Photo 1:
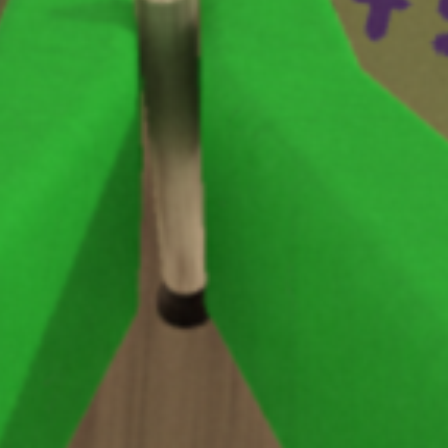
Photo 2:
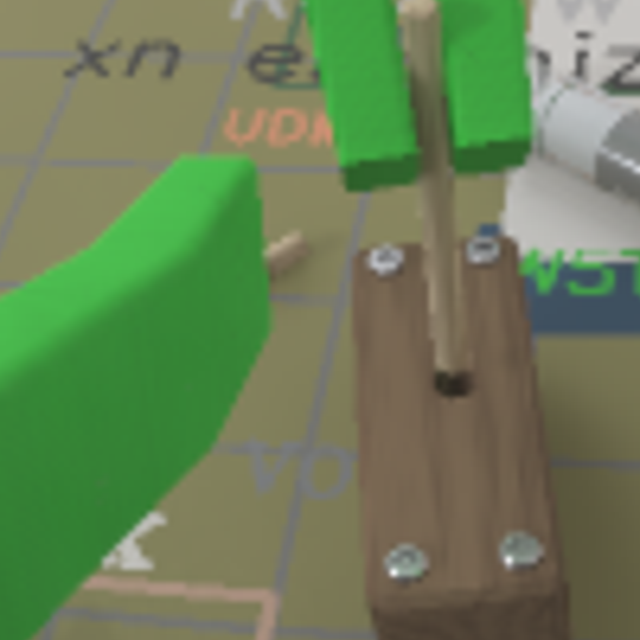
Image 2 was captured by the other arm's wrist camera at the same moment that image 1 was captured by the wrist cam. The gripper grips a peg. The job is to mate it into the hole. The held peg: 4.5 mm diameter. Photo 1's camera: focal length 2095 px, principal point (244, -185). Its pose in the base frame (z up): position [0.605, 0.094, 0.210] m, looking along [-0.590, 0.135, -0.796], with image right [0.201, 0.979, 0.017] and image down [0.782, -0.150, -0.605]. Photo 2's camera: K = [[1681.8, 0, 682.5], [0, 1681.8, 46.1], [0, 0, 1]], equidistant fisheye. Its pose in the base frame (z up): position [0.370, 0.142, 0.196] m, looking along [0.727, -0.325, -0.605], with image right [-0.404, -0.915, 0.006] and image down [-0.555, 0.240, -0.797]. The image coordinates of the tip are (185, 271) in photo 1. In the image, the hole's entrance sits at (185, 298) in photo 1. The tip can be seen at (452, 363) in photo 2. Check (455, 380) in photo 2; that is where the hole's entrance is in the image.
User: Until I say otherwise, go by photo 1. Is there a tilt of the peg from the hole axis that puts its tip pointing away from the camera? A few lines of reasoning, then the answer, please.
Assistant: If it were straight, the peg would be seen about 25° from end-on
It's seen about 21° from end-on
Its top leans 25 - 21 = 4° towards the camera, so its tip points away from the camera
=> yes
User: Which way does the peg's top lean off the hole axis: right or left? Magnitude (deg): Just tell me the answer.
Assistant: left, 1 degree
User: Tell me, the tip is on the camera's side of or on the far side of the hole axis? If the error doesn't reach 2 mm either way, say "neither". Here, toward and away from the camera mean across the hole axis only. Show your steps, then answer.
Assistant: Photo 1: tip at (185, 271), hole at (185, 298)
Photo 2: tip at (452, 363), hole at (455, 380)
Let g be the gap along the axis, d the offset away from photo 1's camera, and s the offset to the right in photo 1
s ≈ 0.0 mm
In photo 1 it looks 2.4 mm out along the axis: 0.41 g + 0.91 d = 2.4
In photo 2 it looks 2.3 mm out along the axis: 0.67 g - 0.74 d - 0.03 s = 2.3
Solving: g = 4.2 mm, d = 0.7 mm
=> neither
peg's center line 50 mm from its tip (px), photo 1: (166, 21)
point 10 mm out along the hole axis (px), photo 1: (185, 252)
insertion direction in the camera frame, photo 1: [-0.02, 0.61, 0.80]
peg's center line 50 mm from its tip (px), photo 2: (424, 55)
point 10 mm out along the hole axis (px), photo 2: (448, 330)
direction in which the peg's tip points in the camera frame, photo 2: [-0.01, 0.84, 0.55]
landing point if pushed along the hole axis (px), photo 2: (455, 384)
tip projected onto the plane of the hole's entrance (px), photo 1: (185, 291)
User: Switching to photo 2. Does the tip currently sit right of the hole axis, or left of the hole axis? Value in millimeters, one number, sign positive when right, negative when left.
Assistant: 0.0
